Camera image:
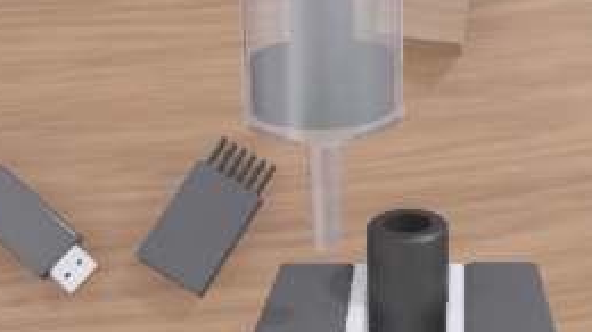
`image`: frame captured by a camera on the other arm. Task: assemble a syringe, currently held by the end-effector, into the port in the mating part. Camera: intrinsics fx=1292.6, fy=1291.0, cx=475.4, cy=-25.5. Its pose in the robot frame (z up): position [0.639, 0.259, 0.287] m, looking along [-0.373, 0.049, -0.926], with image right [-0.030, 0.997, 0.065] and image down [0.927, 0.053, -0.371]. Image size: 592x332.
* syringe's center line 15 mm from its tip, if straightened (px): [324, 123]
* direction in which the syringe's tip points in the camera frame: [0.00, 0.98, 0.21]

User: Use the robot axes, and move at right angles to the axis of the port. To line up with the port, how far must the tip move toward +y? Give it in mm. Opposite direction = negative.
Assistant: +9.3

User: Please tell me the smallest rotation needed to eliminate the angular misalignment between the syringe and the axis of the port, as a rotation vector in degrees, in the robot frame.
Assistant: [0, 0, 0]
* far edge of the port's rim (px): [406, 213]

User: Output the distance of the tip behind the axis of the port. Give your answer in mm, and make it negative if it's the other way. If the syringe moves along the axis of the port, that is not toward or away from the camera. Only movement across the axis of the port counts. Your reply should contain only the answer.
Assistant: -6.2

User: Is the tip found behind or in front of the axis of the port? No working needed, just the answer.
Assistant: in front
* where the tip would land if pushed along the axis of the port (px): [327, 246]
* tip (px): [327, 245]
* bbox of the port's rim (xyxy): [382, 213, 431, 233]

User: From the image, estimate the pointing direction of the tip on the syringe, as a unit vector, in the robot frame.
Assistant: [0.83, 0.06, -0.56]
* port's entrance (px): [407, 223]
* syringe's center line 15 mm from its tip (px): [324, 123]

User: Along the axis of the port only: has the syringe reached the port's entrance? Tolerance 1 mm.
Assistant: yes

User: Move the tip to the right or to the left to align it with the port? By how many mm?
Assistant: 9.6 mm right

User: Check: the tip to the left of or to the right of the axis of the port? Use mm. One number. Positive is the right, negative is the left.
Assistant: -9.6
